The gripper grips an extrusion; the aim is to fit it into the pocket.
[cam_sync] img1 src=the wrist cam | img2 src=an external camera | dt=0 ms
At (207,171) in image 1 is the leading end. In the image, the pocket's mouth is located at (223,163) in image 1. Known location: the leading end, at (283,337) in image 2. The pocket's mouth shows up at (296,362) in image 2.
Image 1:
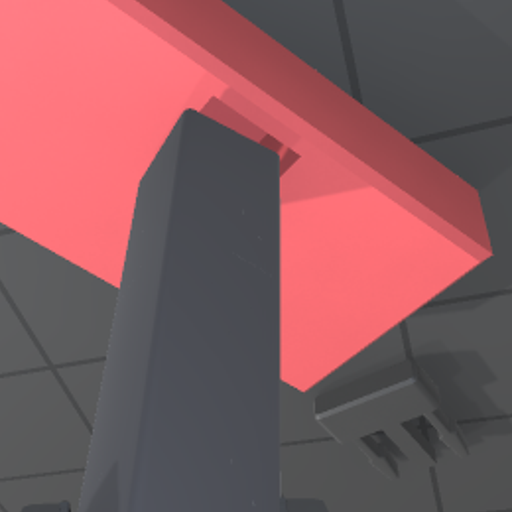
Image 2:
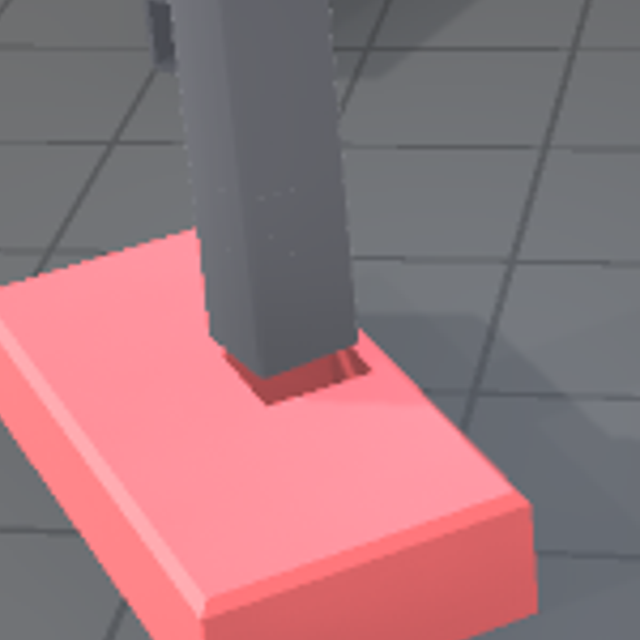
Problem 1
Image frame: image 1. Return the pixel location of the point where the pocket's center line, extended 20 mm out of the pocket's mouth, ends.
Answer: (218,230)
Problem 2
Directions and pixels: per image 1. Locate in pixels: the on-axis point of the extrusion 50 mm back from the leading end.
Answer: (189,368)
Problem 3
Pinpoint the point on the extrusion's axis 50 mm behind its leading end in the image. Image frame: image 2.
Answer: (256,79)
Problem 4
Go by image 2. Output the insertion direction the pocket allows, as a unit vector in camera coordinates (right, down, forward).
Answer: [0.09, 0.88, 0.47]
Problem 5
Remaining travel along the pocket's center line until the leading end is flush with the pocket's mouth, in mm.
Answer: 4.0 mm
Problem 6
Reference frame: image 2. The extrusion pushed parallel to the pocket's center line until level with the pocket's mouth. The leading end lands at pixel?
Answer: (285,357)
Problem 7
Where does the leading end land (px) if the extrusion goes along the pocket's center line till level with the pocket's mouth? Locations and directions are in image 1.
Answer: (209,159)
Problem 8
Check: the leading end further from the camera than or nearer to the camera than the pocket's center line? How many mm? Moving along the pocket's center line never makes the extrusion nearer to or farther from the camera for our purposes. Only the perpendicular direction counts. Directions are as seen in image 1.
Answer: Nearer, 0.7 mm
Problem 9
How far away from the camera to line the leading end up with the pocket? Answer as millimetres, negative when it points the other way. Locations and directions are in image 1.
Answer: +0.7
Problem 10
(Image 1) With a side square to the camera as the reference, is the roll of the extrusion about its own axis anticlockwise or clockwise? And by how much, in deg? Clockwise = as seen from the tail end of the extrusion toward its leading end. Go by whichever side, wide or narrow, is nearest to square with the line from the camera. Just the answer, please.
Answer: Clockwise, 25 degrees
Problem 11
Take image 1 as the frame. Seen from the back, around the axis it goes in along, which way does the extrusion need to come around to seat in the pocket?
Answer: Clockwise
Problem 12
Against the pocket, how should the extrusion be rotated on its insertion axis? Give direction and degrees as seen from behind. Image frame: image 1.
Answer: Clockwise 7°
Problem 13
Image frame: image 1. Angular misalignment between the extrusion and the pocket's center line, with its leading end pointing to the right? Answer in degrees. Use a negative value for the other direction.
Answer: 0
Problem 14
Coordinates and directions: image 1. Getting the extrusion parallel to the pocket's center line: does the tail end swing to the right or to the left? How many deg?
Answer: 0 degrees
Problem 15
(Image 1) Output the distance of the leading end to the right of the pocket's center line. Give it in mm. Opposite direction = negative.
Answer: -2.8
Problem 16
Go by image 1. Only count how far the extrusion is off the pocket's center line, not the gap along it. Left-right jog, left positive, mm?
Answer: -2.8 mm
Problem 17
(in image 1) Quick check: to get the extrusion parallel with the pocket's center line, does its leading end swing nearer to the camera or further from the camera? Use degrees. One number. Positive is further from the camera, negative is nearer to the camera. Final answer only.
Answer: -1
